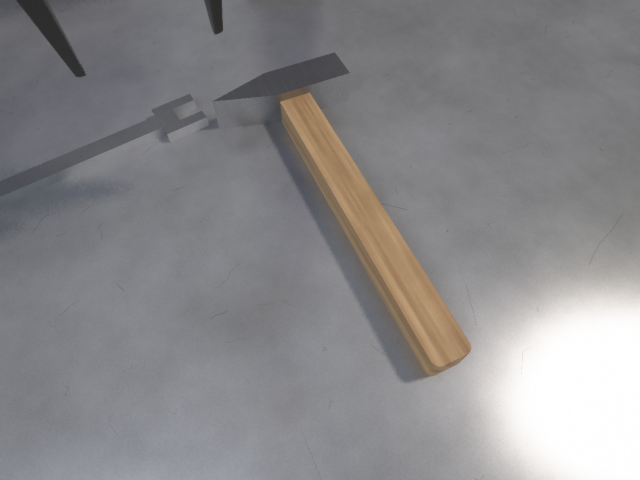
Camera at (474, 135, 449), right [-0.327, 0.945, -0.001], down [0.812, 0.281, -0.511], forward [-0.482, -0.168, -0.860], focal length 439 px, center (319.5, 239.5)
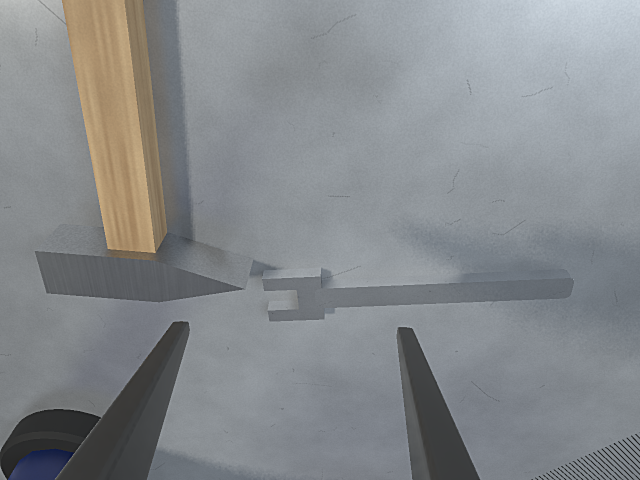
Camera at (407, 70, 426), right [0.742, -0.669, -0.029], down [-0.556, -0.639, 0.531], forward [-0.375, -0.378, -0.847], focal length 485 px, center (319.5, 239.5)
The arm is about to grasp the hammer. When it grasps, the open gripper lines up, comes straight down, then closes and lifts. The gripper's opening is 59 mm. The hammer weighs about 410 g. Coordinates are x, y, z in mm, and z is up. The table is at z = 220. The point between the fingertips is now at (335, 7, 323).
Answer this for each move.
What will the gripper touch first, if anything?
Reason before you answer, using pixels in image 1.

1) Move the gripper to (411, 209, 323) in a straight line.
Path of the gripper's tip: (151, 52) to (635, 358)
Height above the table: 103 mm to 103 mm
Nothing is in the way.
Answer: Nothing
